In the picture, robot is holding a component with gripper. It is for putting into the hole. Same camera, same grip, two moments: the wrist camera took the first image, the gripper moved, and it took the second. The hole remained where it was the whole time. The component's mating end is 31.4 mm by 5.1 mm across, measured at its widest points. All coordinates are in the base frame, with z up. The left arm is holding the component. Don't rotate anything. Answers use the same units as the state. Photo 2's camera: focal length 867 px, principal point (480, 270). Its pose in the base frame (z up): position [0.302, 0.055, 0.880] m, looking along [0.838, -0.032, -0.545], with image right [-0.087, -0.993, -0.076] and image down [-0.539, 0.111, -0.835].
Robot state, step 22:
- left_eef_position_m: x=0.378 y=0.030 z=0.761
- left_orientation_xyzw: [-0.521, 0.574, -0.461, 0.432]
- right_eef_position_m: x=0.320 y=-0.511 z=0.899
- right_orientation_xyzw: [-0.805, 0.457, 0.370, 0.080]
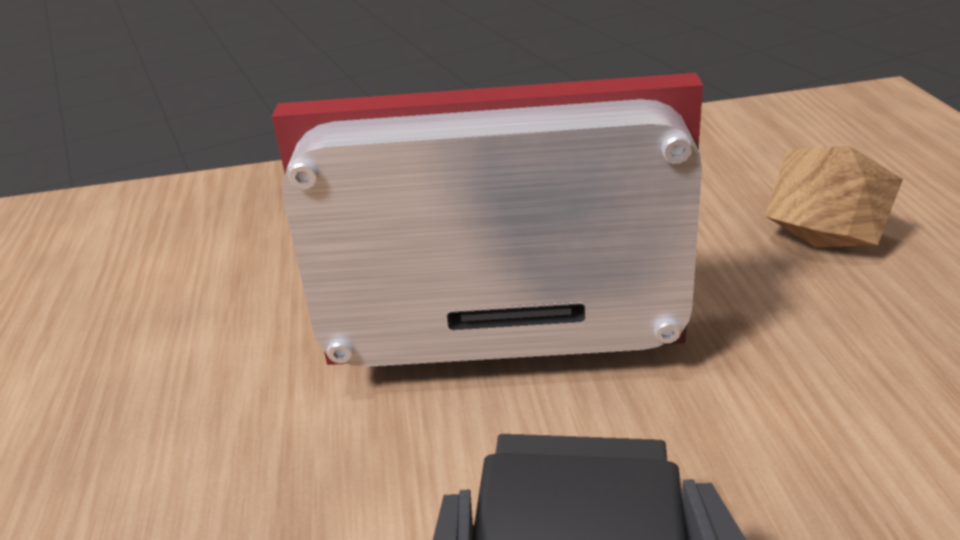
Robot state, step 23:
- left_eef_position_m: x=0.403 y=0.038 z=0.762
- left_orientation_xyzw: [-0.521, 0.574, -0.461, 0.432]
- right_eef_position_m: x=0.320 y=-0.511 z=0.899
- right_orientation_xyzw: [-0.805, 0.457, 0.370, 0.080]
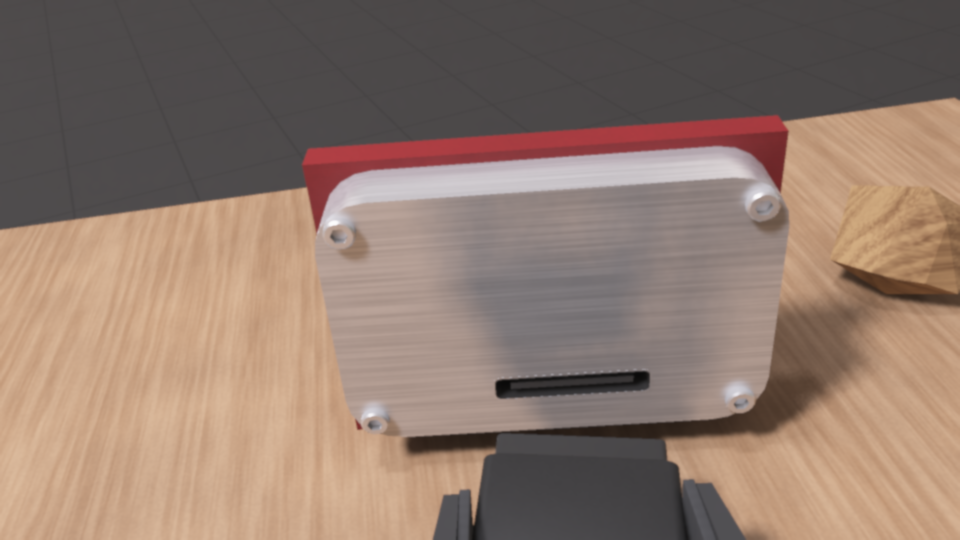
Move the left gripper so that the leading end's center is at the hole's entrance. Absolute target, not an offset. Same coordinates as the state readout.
x=0.420 y=0.037 z=0.762
